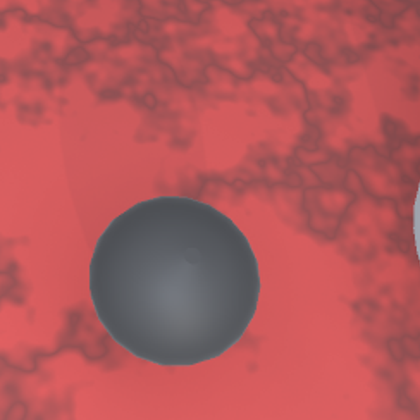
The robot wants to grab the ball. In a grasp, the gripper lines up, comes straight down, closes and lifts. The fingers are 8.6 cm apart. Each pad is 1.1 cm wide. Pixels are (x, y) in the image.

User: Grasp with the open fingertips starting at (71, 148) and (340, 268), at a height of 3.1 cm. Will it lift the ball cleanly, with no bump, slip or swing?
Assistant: No.
